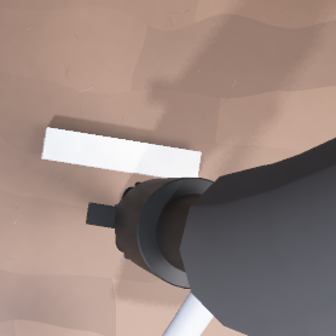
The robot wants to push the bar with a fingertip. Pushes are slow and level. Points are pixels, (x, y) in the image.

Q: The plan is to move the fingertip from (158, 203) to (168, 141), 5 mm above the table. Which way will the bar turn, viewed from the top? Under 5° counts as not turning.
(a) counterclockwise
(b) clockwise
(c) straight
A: a
